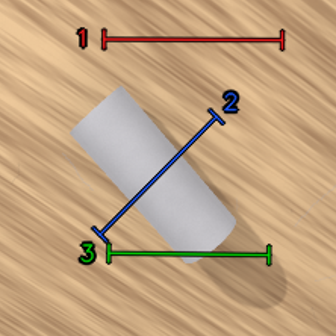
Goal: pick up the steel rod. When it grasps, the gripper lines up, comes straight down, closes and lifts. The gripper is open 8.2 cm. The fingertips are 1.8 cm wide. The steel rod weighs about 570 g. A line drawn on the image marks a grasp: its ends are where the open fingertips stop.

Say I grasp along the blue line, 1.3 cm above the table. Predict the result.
It's held firmly, and lifts cleanly.
